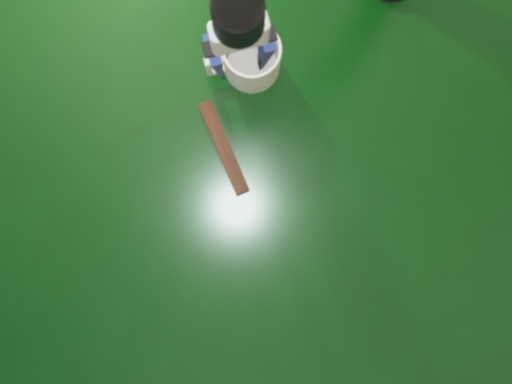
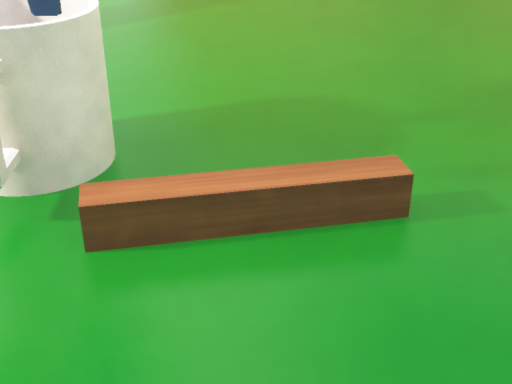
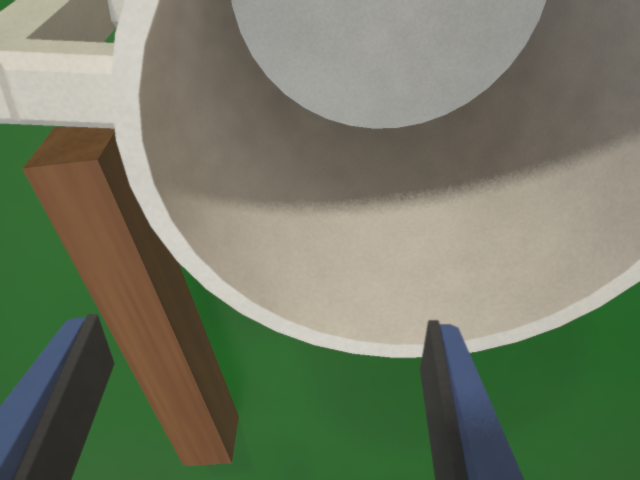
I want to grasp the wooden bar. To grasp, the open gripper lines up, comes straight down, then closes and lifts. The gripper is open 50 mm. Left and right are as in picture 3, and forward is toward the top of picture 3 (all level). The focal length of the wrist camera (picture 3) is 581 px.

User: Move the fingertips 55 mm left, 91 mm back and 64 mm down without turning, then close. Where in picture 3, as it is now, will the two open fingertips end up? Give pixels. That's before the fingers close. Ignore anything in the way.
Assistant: (66, 371) and (210, 374)

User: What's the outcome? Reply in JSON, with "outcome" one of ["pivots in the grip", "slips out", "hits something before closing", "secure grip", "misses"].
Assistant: {"outcome": "misses"}

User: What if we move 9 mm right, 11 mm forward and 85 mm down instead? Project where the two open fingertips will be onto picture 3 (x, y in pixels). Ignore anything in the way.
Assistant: (231, 62) and (424, 64)

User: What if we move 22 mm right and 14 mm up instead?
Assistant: (230, 419) and (592, 426)

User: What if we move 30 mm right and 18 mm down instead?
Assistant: (300, 264) and (576, 269)

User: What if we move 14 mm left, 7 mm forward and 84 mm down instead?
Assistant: (145, 76) and (335, 78)

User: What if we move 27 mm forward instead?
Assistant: (59, 197) and (447, 203)
